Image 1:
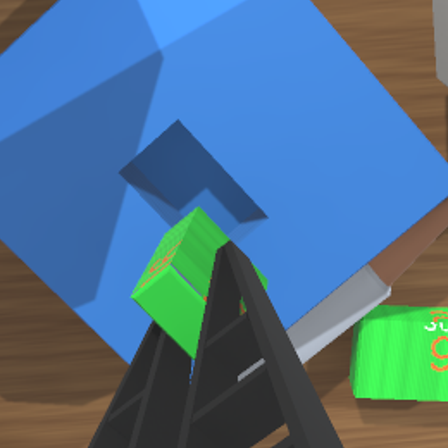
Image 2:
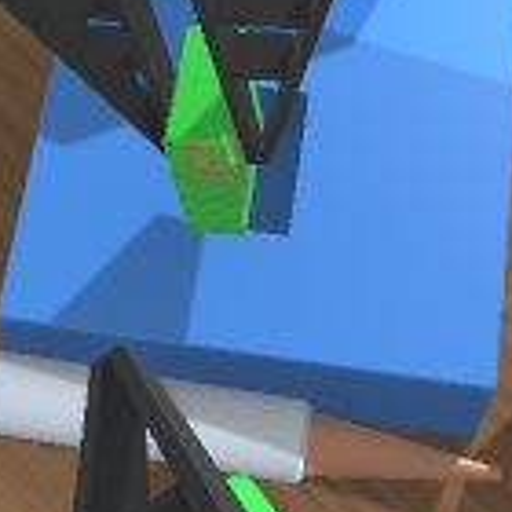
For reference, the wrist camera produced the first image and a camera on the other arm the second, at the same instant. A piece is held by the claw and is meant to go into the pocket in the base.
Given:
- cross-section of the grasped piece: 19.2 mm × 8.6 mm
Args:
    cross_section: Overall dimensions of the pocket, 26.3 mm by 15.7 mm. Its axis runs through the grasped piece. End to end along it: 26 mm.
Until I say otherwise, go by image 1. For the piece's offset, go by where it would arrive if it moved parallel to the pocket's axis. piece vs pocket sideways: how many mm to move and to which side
6.4 mm, left

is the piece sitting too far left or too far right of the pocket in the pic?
too far right

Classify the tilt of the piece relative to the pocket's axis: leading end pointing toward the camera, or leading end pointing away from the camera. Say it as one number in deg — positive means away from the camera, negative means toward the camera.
-6

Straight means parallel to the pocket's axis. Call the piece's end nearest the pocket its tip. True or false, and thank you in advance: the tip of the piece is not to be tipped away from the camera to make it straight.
False

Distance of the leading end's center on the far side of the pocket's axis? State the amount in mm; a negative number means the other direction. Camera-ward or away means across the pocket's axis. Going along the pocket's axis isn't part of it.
8.1

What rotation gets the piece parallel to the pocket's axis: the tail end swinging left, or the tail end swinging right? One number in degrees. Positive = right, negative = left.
5

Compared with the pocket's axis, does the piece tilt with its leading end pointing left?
No

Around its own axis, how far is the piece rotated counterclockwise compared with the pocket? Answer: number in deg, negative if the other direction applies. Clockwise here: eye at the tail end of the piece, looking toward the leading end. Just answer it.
0

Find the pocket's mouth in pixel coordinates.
[194, 195]

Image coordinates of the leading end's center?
[217, 255]

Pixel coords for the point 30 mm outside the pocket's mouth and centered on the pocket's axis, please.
[181, 243]

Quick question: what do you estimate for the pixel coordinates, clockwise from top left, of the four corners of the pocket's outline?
[118, 172], [177, 118], [269, 217], [210, 268]

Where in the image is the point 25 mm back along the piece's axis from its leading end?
[193, 322]

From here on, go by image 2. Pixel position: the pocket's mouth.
[250, 156]

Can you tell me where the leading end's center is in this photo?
[226, 179]

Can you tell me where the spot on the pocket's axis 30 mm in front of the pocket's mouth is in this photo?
[257, 51]

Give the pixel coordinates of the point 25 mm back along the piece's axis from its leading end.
[204, 88]

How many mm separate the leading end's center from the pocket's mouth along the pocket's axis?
9.5 mm

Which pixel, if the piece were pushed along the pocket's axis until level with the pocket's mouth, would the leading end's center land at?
[225, 209]

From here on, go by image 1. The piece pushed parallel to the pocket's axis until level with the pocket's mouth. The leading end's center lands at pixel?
[219, 239]

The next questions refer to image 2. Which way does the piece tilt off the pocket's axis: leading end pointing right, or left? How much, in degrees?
Right, 8°

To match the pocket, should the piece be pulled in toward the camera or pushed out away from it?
Pushed out

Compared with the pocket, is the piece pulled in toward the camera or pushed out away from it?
Pulled in
